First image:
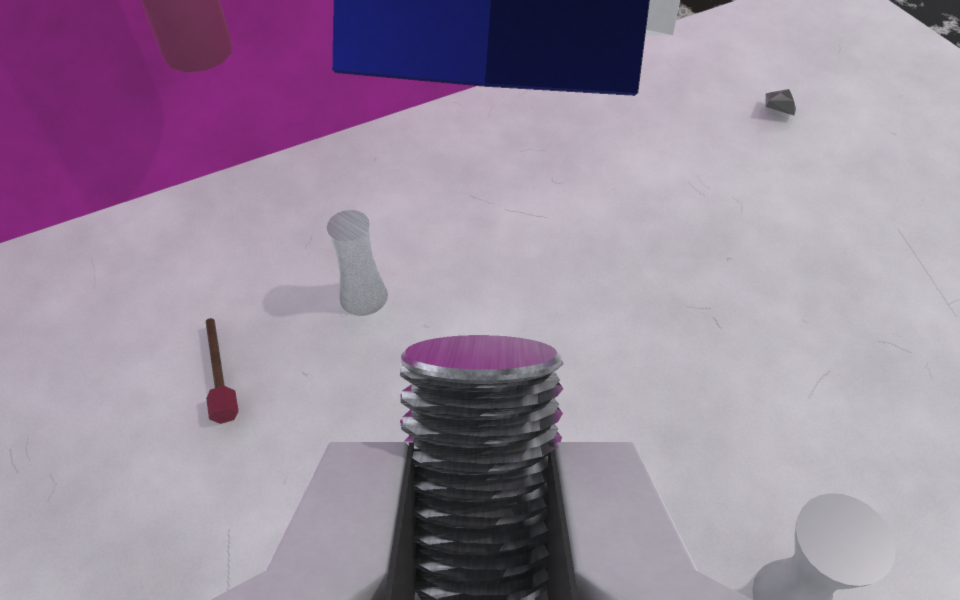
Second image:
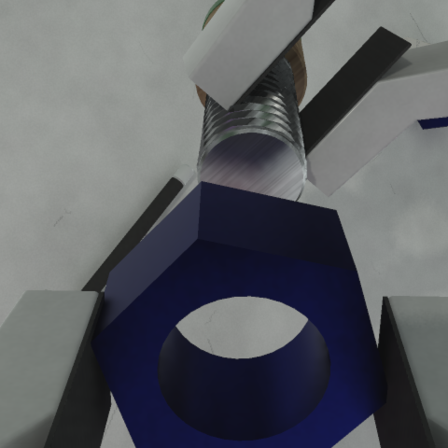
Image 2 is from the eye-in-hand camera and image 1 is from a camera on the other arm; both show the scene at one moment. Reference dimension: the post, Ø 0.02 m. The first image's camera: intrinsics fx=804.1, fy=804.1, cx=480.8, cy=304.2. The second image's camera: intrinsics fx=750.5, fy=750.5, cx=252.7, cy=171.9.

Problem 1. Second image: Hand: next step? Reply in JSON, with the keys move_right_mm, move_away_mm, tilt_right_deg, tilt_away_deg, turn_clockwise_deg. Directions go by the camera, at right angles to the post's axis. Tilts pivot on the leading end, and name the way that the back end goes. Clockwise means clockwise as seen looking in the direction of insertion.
{"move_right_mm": 1.6, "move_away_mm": -1.2, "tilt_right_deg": -2, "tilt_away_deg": 8, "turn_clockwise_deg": 0}
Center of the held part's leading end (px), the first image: (485, 82)
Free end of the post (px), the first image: (481, 350)
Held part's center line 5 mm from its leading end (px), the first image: (489, 37)
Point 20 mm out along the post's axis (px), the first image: (482, 181)
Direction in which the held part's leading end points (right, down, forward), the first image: [-0.07, 0.96, 0.29]
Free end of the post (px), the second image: (251, 178)
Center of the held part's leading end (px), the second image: (241, 296)
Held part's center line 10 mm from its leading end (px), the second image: (242, 337)
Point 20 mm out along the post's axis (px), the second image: (252, 243)
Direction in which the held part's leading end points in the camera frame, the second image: [-0.04, -0.37, 0.93]
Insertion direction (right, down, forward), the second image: [0.00, -0.49, 0.87]
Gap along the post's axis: 31.3 mm
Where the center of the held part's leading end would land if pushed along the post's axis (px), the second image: (242, 184)
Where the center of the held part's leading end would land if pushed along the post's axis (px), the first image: (483, 347)
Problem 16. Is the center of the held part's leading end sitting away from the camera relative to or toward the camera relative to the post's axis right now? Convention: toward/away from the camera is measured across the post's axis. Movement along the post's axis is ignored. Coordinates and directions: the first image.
Away
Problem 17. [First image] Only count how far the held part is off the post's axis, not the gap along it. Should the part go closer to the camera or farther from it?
Closer
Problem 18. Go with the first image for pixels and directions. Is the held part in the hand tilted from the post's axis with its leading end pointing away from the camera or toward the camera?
Away
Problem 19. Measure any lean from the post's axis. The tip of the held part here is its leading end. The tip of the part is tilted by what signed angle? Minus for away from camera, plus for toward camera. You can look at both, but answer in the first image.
-6.8°
